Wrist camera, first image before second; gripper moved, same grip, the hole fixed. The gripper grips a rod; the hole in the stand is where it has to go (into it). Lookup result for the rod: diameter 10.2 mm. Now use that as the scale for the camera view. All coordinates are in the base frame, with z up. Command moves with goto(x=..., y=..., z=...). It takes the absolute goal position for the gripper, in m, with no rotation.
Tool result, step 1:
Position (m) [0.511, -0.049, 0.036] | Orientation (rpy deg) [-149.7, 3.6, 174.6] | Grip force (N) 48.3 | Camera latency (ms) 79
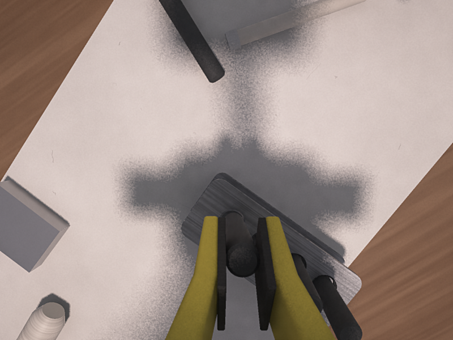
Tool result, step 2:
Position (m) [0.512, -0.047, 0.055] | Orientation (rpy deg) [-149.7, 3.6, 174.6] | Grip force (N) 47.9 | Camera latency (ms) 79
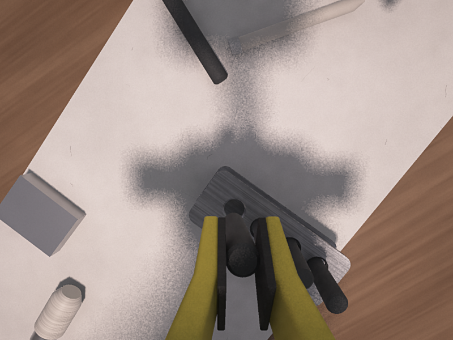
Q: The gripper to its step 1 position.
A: goto(x=0.511, y=-0.049, z=0.036)
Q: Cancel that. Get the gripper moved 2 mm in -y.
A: goto(x=0.512, y=-0.049, z=0.055)
